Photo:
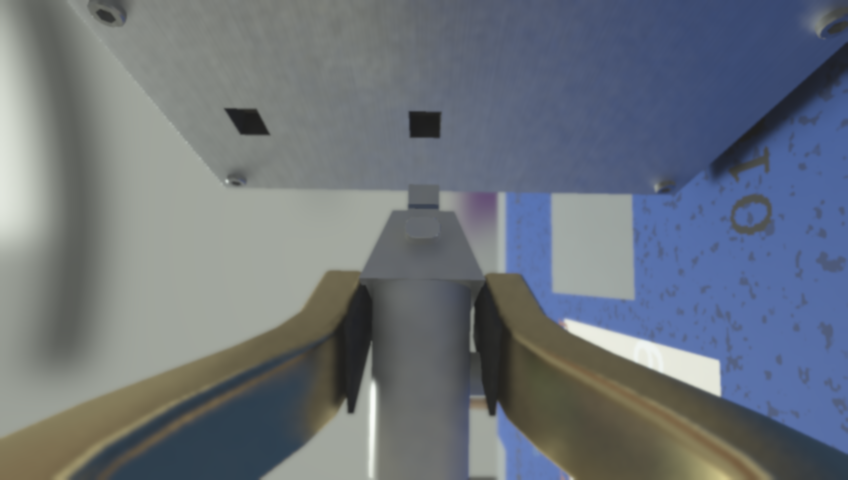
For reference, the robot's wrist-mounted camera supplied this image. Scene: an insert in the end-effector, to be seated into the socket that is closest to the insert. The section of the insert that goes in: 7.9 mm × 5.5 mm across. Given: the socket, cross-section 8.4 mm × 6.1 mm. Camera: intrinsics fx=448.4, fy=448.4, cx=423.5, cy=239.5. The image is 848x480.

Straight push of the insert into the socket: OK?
Yes. It's lined up and straight, so guide it straight in.

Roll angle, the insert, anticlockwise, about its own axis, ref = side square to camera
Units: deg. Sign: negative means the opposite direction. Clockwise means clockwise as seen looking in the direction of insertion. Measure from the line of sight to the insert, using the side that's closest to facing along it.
0
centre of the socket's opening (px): (425, 125)
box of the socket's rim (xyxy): [409, 111, 440, 137]
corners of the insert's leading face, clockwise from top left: (408, 183), (439, 184), (437, 203), (409, 203)
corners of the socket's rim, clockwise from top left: (409, 111), (440, 112), (439, 137), (410, 137)
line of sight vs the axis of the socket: 54°
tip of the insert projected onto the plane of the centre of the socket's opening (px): (425, 125)
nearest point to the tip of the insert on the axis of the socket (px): (423, 194)
